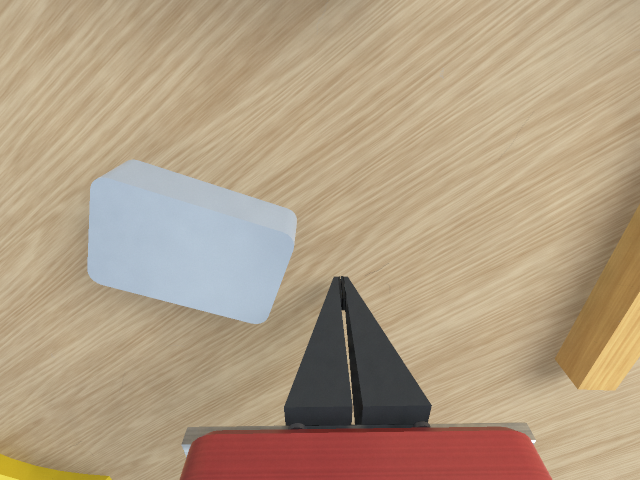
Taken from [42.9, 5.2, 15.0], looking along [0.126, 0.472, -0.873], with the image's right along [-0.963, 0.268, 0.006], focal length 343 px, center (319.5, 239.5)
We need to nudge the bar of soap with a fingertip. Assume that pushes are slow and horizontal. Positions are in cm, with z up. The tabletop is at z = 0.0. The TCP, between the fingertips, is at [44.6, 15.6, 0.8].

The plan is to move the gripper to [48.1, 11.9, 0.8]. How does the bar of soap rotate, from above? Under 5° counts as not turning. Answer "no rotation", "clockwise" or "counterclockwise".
counterclockwise

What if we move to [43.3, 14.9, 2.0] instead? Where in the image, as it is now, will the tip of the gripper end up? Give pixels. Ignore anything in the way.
[365, 279]

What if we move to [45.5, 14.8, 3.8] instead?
[320, 313]

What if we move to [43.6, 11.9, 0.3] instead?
[343, 209]
